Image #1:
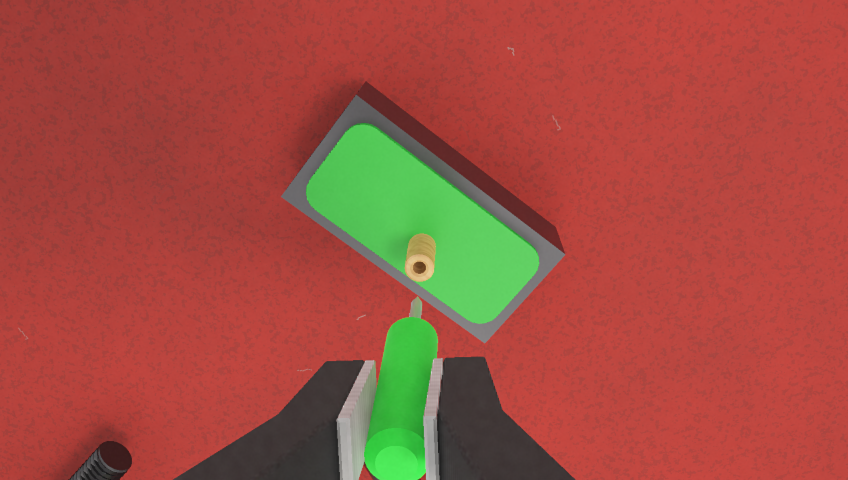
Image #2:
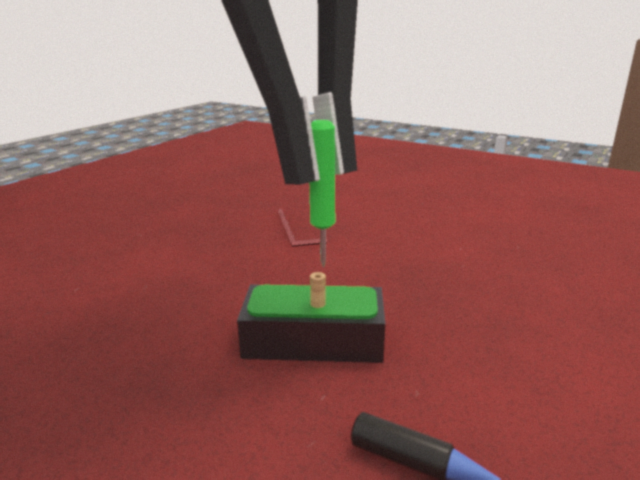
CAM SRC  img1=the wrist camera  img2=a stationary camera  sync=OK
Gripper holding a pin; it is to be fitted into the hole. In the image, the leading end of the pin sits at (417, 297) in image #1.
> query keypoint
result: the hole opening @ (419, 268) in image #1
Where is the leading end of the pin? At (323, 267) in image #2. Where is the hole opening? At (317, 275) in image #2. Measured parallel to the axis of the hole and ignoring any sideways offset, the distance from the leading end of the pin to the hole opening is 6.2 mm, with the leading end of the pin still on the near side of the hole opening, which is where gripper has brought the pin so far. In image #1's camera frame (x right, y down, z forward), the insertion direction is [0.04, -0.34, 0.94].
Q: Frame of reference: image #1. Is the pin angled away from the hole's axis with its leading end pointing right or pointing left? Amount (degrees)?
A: 0°

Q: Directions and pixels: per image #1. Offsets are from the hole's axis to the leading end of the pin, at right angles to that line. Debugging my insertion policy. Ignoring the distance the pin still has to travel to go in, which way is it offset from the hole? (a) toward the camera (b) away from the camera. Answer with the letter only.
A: b

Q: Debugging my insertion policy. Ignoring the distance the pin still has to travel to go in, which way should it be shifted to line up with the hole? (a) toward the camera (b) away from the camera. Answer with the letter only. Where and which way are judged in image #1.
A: a

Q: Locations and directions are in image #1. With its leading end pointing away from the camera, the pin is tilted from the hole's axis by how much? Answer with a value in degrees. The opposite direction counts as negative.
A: 0
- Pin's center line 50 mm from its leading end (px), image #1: (403, 410)
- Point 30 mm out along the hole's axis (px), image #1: (412, 322)
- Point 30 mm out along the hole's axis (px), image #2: (317, 215)
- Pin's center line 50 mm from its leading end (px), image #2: (321, 160)
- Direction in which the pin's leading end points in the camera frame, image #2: [0.02, 0.91, 0.41]
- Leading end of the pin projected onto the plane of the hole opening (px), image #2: (323, 279)
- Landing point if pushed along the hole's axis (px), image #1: (418, 287)

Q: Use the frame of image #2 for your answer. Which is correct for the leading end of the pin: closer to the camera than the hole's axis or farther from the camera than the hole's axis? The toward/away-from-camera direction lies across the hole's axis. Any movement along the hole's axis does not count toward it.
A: Closer
